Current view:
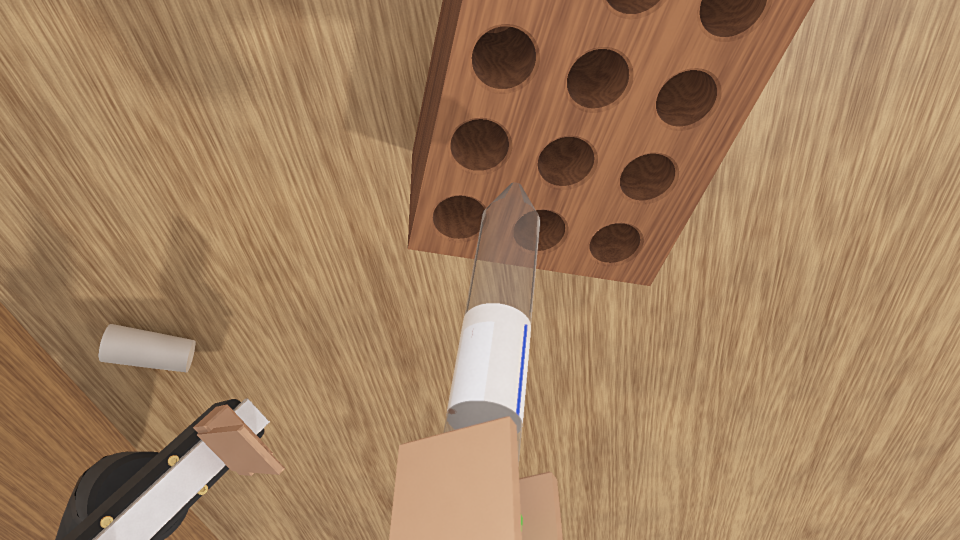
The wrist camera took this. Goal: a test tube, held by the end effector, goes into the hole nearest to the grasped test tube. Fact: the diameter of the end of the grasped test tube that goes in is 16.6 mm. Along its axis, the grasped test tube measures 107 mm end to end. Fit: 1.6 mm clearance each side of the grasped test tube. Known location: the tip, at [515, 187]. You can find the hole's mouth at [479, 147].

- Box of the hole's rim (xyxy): [450, 120, 508, 172]
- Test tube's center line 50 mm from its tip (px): [498, 316]
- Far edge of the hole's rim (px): [483, 172]
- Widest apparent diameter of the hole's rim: 59 px
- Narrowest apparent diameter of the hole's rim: 51 px
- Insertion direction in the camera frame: [-0.06, -0.67, 0.74]
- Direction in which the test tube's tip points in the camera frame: [0.12, -0.73, 0.67]
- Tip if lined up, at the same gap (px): [485, 197]
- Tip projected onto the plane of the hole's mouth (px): [507, 138]
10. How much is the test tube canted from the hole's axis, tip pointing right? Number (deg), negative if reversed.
10.8
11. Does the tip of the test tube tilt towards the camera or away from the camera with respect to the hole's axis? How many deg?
Towards, 4.1°
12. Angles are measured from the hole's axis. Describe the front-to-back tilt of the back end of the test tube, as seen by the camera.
Leaning away from the camera
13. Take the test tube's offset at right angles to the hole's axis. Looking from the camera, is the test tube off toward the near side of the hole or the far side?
Near side
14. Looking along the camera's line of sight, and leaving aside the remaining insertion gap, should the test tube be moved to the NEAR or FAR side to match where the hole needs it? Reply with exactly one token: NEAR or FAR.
FAR
